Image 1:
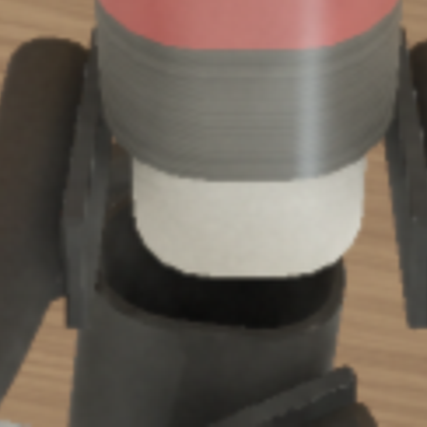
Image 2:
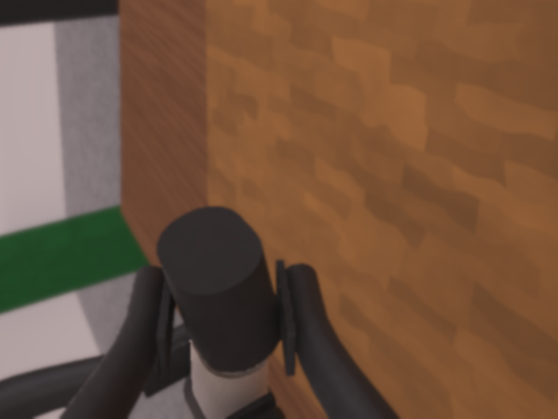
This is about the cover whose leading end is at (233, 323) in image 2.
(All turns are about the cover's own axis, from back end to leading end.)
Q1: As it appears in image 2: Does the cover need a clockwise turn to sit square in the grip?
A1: Yes
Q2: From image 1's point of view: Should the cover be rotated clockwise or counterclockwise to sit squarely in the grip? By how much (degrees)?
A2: 29° counterclockwise
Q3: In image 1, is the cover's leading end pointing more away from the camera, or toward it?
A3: Toward
